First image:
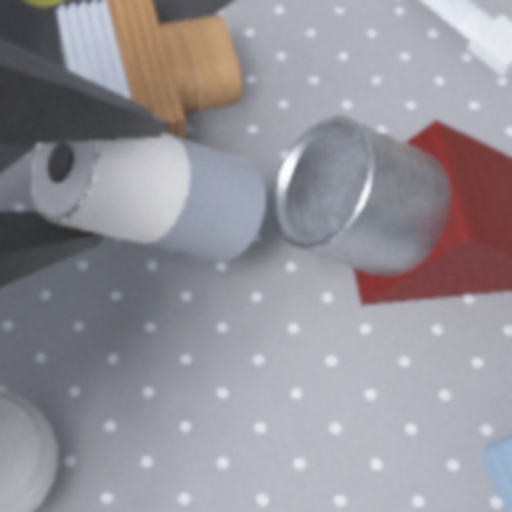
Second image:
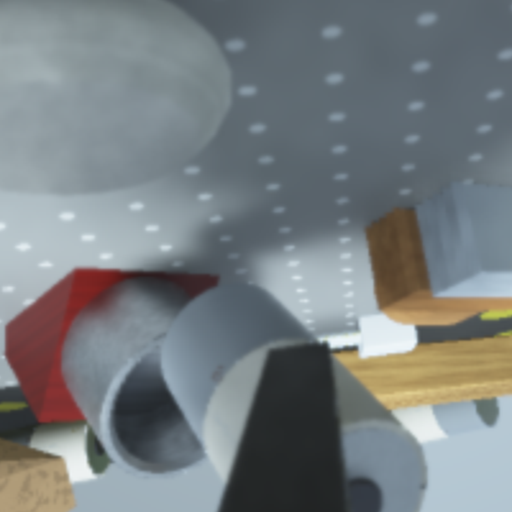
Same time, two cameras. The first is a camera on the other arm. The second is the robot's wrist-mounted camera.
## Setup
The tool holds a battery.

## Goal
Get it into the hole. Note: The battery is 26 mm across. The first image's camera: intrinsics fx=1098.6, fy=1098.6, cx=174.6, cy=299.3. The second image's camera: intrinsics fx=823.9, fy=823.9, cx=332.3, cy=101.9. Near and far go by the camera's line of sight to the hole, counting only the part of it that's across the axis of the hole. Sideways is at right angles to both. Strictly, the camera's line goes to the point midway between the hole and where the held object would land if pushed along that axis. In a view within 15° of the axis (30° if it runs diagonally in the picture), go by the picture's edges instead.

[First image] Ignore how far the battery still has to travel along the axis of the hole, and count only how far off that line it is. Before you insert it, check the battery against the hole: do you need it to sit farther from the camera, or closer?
Closer
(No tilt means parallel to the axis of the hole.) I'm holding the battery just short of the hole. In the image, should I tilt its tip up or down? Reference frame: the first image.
Down
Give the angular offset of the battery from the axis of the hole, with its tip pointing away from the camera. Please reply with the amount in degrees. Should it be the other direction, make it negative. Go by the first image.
+5
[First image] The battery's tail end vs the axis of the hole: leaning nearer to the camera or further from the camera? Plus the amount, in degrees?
Nearer, 5°
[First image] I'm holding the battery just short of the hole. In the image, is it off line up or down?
down
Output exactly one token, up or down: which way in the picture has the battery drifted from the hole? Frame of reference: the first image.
down
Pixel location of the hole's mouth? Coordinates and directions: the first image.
(319, 182)
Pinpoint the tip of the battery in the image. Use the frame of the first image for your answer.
(229, 209)
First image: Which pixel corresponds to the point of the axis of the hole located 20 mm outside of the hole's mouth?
(258, 157)
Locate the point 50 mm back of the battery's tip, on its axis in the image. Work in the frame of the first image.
(62, 163)
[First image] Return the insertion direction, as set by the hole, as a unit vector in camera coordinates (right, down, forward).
[0.79, 0.23, 0.57]
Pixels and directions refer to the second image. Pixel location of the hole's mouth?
(181, 403)
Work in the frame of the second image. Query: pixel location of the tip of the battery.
(226, 345)
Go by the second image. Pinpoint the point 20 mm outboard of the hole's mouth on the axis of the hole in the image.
(224, 454)
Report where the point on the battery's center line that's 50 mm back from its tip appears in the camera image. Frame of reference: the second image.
(351, 506)
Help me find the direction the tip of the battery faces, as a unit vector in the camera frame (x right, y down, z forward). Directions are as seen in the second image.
[-0.46, -0.19, 0.87]
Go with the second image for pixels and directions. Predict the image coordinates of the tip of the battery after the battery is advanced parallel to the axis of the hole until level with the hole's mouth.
(197, 317)
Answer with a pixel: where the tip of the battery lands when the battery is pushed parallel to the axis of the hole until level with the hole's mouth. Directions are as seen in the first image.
(270, 224)
